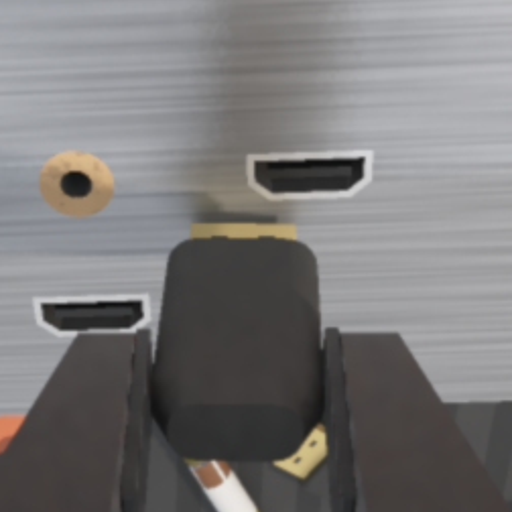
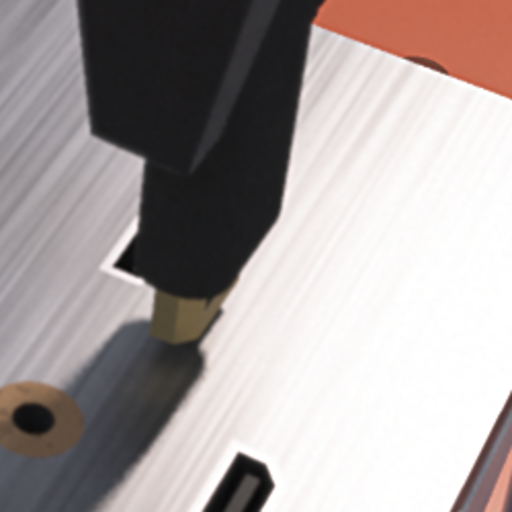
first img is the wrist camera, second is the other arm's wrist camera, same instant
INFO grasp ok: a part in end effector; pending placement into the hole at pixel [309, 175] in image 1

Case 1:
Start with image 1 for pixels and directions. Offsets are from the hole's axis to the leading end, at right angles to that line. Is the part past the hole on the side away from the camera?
Yes
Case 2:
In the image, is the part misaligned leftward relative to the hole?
Yes
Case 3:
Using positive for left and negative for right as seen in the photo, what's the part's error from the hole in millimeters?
+9.2 mm
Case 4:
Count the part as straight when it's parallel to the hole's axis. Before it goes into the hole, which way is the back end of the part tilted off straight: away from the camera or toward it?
The back end is tilted 4° toward the camera.
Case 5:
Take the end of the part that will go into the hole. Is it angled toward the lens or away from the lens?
Away from the lens
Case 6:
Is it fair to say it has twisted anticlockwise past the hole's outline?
No
